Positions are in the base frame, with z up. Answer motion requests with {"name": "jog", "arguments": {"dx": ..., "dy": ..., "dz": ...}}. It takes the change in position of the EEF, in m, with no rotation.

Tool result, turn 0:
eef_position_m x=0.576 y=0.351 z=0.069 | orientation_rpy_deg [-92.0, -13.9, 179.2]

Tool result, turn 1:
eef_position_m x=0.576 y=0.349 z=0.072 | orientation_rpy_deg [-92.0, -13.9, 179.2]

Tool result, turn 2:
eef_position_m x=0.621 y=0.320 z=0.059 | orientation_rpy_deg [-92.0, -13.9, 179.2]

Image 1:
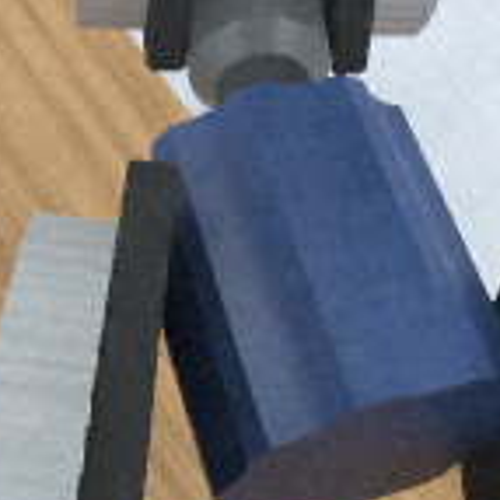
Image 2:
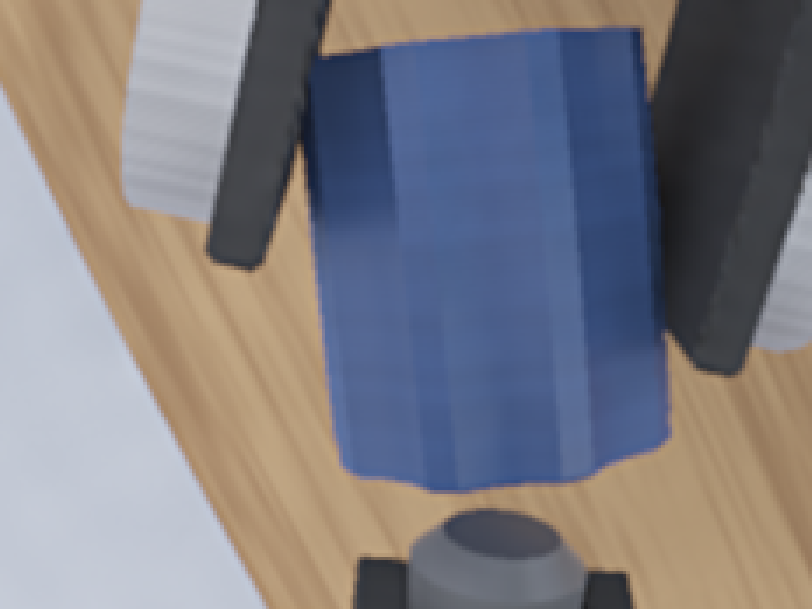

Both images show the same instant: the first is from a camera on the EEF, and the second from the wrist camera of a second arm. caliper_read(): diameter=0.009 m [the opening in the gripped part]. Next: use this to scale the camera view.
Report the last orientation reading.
[-92.0, -13.9, 179.2]
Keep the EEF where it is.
{"name": "jog", "arguments": {"dx": 0.000, "dy": 0.000, "dz": 0.000}}
